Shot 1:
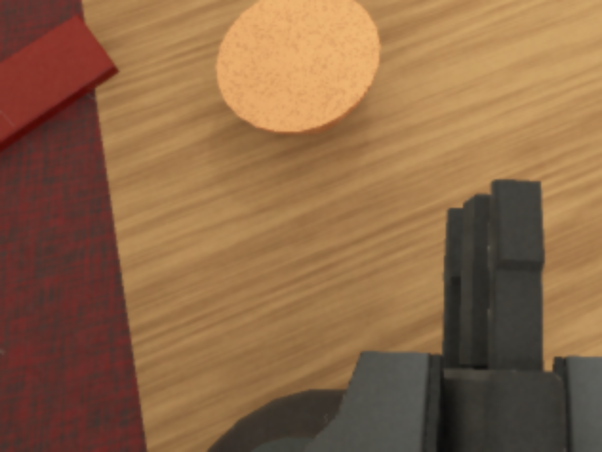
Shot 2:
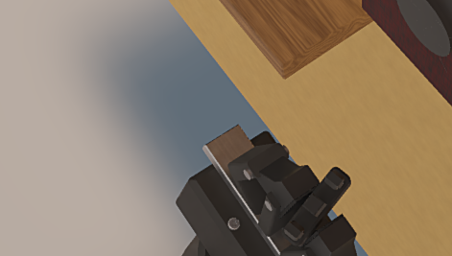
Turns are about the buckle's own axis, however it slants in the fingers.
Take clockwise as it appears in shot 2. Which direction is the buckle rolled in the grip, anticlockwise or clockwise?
Anticlockwise

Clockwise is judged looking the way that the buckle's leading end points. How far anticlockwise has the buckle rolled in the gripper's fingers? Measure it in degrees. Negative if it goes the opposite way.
-16
